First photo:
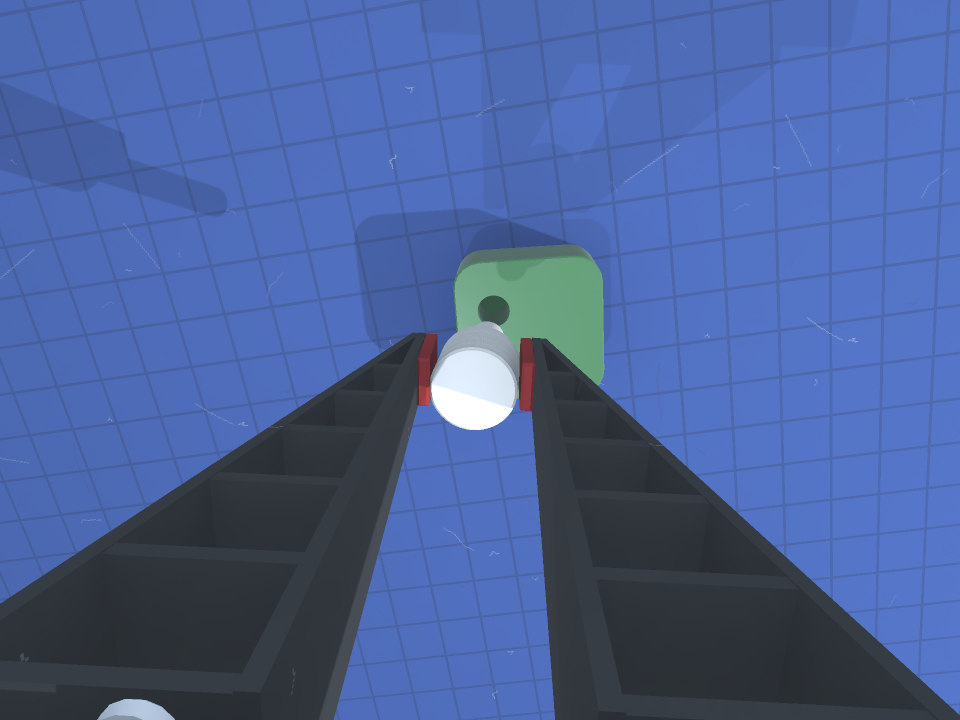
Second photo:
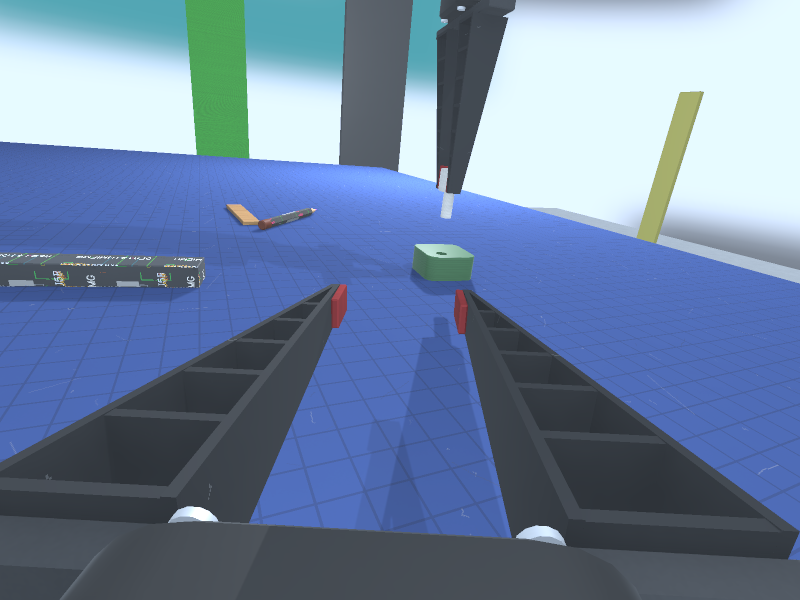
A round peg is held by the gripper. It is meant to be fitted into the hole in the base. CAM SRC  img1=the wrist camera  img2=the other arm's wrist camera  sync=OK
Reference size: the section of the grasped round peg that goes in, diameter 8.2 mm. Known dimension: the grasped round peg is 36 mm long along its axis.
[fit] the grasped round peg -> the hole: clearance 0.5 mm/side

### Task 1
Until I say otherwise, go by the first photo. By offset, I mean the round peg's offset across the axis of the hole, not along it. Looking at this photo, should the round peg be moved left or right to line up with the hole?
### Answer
It should be moved right.
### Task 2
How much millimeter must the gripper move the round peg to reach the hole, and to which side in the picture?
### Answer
1 mm to the right
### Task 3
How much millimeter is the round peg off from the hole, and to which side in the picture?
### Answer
1 mm to the left
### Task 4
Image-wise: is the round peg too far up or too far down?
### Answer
Too far up
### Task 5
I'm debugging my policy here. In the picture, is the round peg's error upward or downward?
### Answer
Upward
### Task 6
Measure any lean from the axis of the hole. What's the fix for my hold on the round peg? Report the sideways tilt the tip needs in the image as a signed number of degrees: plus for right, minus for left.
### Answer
-3°
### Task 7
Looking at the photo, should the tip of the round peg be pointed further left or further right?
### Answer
It should be pointed further left.
